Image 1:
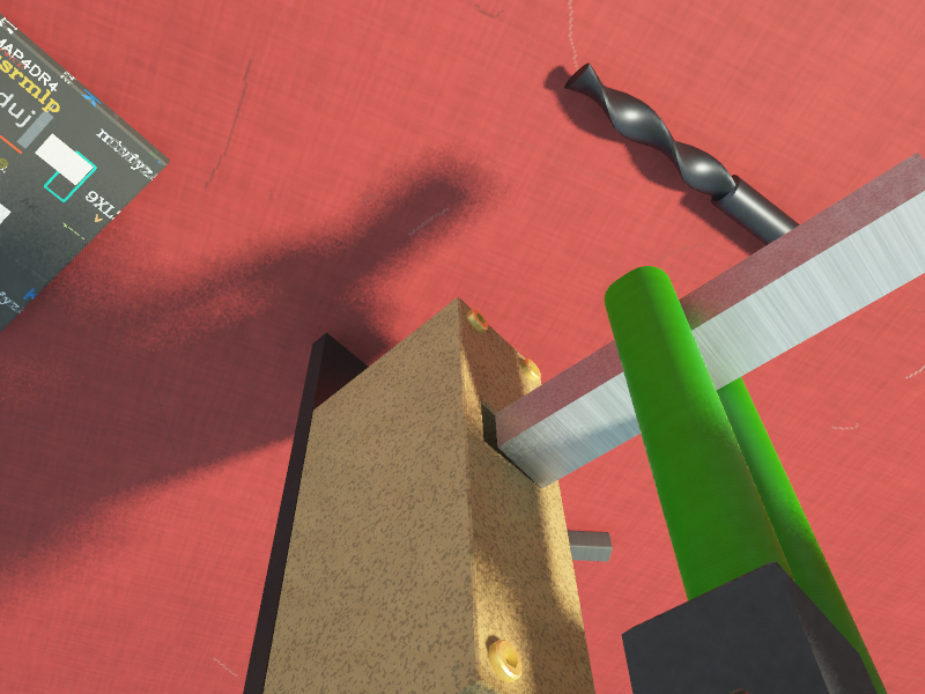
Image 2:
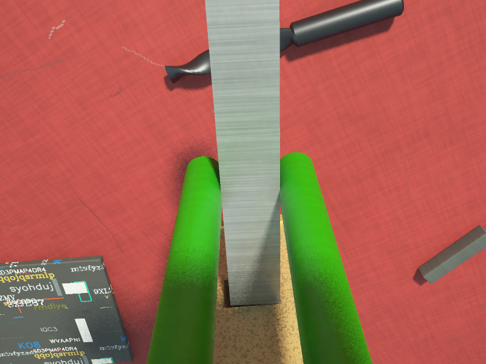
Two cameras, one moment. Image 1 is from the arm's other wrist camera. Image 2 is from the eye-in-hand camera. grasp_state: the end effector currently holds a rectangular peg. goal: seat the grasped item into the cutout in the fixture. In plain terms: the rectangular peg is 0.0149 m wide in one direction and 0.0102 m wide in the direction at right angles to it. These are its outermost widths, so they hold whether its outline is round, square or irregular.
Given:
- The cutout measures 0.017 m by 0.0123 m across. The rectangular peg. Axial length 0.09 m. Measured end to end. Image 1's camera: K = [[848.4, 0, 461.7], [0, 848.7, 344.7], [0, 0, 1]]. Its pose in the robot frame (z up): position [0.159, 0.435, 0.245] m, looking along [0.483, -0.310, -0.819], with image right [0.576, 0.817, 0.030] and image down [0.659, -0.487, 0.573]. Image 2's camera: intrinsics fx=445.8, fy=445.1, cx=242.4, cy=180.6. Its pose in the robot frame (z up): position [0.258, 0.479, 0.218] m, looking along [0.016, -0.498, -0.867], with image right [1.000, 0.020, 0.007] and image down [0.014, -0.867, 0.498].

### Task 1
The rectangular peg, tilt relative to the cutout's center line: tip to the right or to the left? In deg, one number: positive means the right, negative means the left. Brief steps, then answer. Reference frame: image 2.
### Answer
Tip at (254, 292)
50 mm back along its center line: (248, 147)
If it were straight, that would be at (238, 146)
The difference has a component of 10.3 px to the right
At about 3.96 px/mm, that's 10.3 / 3.96 = 2.6 mm
Its back end leans asin(2.6 / 50) = 3° that way, so its tip points to the left
So: -3
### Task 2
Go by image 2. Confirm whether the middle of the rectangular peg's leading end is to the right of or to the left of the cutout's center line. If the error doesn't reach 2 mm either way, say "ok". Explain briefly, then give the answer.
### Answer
Tip at (254, 292), cutout at (250, 290)
Gap along the axis ≈ 0.6 mm
Pushed straight in, it lands at (255, 293)
Its miss has a component of 4.1 px to the right
Scale that way ≈ 3.21 px/mm
Offset = 4.1 / 3.21 = 1.3 mm
So: ok
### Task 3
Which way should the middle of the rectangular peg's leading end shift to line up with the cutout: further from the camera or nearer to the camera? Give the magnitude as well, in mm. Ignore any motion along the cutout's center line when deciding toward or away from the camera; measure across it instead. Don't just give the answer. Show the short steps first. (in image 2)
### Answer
Image 2: tip at (254, 292), cutout at (250, 290)
Image 1: tip at (518, 451), cutout at (511, 443)
Let g be the gap along the axis, d the offset away from image 2's camera, and s the offset to the right in image 2
s ≈ 1.3 mm
In image 2 it looks -0.8 mm out along the axis: 0.72 g + 0.69 d = -0.8
In image 1 it looks 2.1 mm across the axis (down is positive): -0.64 d + 0.77 s = 2.1
Solving: g = 0.5 mm, d = -1.7 mm
So: further, 1.7 mm
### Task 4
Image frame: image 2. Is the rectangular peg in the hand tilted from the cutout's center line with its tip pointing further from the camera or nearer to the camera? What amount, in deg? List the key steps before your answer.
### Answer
Tip at (254, 292)
50 mm back along its center line: (248, 147)
If it were straight, that would be at (238, 146)
The difference has a component of 1.8 px nearer to the camera
At about 1.71 px/mm, that's 1.8 / 1.71 = 1.1 mm
Its back end leans asin(1.1 / 50) = 1° that way, so its tip points further from the camera
So: further, 1 degree
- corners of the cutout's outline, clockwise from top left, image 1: (482, 401), (534, 445), (540, 486), (485, 440)
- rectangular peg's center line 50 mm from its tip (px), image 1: (736, 322)
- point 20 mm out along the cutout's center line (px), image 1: (588, 390)
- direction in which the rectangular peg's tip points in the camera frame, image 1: [-0.78, 0.52, 0.36]
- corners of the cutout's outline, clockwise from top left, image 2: (224, 278), (276, 274), (279, 302), (222, 306)
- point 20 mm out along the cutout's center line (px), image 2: (244, 239)
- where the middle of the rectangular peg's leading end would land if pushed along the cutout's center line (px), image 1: (516, 452)
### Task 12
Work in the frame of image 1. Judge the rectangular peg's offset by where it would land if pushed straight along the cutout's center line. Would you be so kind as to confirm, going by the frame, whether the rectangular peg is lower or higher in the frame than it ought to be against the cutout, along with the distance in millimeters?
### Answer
Lower, 2.1 mm
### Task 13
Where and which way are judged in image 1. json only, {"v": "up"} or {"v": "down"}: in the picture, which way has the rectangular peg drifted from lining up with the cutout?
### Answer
{"v": "down"}
